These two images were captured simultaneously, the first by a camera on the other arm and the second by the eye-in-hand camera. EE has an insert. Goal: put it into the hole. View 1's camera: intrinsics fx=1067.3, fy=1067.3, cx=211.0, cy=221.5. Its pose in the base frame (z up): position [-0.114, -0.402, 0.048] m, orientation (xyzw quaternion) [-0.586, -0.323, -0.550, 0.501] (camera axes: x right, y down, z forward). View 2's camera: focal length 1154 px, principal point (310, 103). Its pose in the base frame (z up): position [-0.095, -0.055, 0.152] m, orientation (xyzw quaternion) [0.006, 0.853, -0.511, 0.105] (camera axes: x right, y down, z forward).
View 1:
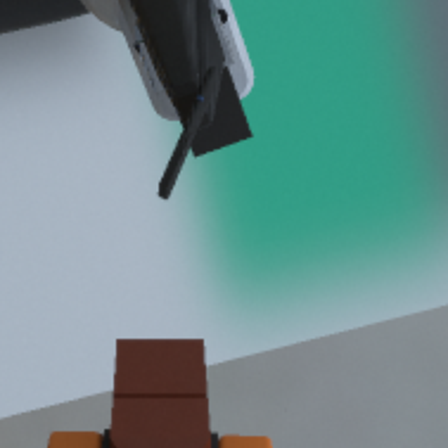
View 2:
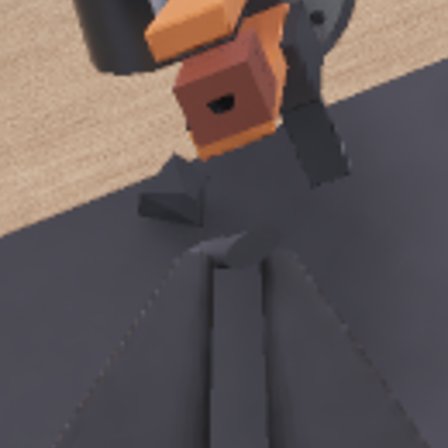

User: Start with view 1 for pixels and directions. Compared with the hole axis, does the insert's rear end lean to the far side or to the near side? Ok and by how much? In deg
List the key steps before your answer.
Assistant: Tip at (162, 193)
30 mm back along its center line: (203, 98)
If it were straight, that would be at (162, 143)
The difference has a component of 51.9 px to the near side
At about 4.02 px/mm, that's 51.9 / 4.02 = 12.9 mm
Its rear end leans asin(12.9 / 30) = 25° that way, so its tip points to the far side
Final answer: near side, 25°

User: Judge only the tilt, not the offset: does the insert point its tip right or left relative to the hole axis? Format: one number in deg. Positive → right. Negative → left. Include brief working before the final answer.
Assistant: Tip at (162, 193)
30 mm back along its center line: (203, 98)
If it were straight, that would be at (162, 143)
The difference has a component of 41.0 px right
At about 4.26 px/mm, that's 41.0 / 4.26 = 9.6 mm
Its rear end leans asin(9.6 / 30) = 19° that way, so its tip points left
Final answer: -19

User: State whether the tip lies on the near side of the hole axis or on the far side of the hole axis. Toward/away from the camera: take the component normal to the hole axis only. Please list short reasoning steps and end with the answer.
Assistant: View 1: tip at (162, 193), hole at (159, 382)
View 2: tip at (192, 257), hole at (222, 104)
Let g be the gap along the axis, d the offset away from view 1's camera, and s the offset to the right in view 1
s ≈ 0.5 mm
In view 1 it looks 40.0 mm out along the axis: 0.56 g - 0.83 d = 40.0
In view 2 it looks 21.6 mm out along the axis: 0.33 g + 0.56 d - 0.76 s = 21.6
Solving: g = 69.2 mm, d = -1.5 mm
Final answer: near side
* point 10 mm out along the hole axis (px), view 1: (159, 348)
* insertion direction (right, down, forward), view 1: [0.04, 0.43, -0.90]
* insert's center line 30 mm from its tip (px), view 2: (238, 249)
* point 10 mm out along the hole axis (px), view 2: (218, 122)
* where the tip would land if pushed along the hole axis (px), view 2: (230, 99)
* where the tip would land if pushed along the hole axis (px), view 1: (163, 372)
